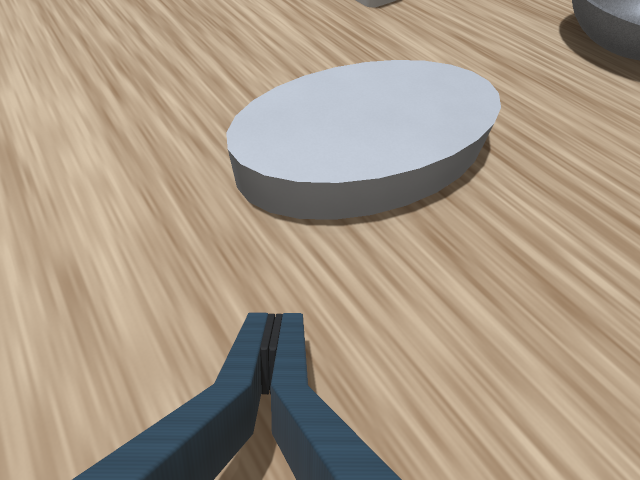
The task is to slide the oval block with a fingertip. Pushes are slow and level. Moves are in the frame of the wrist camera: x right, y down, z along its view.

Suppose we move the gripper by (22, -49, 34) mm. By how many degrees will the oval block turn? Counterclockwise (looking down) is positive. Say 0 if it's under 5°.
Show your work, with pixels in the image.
The push goes from (275, 334) to (345, 180).
In the image, it goes mostly up.
The center of mass is at (368, 132).
The push's line passes through the center of mass.
Pushing up, through the center of mass, slides it with almost no turn.
Answer: 0
